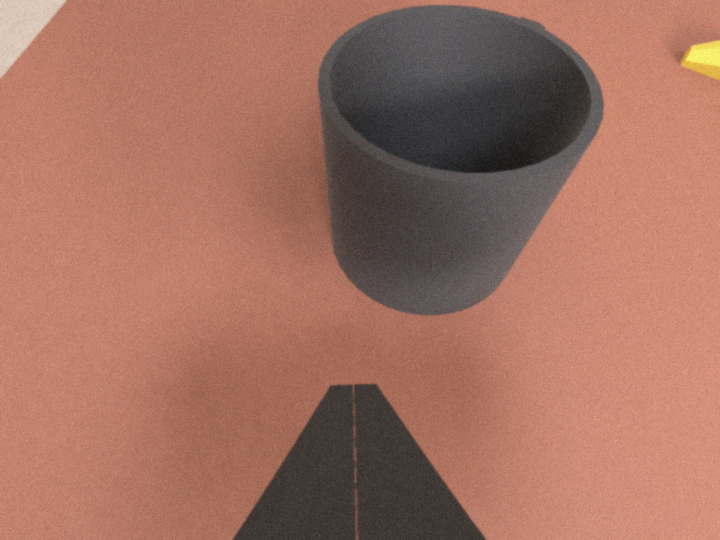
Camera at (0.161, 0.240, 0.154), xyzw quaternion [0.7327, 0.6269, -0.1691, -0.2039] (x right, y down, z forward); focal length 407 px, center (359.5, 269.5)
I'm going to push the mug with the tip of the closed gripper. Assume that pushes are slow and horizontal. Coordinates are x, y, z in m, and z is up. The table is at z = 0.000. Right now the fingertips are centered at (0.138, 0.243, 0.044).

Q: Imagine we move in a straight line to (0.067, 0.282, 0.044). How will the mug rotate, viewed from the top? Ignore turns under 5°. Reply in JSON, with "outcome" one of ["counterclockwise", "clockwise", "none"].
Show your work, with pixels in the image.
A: The push goes from (353, 407) to (432, 186).
In the image, it goes mostly up.
The center of mass is at (440, 175). Projected to the push's height, it's at (445, 153).
The push's line passes through the center of mass.
Pushing up, through the center of mass, slides it with almost no turn.
Answer: {"outcome": "none"}

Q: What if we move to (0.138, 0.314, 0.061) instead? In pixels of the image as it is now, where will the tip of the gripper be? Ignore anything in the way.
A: (647, 343)

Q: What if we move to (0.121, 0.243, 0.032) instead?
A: (346, 361)
